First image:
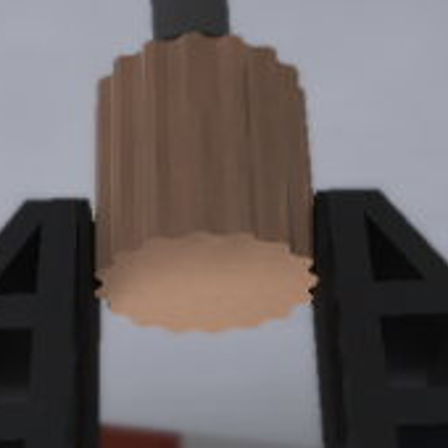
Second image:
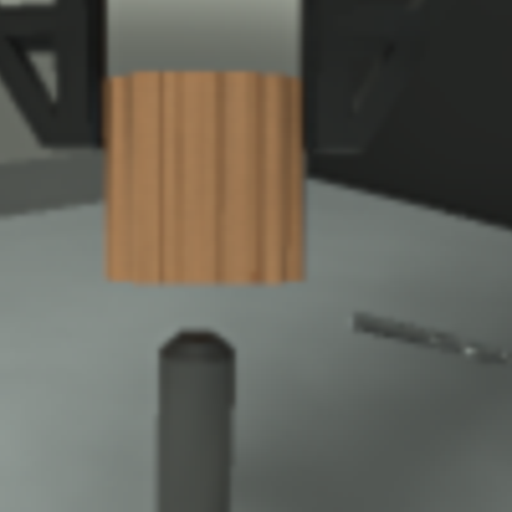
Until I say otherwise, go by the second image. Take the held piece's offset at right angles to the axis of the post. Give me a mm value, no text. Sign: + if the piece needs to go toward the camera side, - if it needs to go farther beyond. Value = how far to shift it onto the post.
3.2
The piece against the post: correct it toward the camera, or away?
toward the camera
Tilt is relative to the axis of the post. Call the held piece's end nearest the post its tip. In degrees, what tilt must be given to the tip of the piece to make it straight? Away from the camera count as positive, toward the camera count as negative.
+11.5°
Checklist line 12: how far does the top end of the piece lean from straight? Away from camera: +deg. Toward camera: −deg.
11.5°
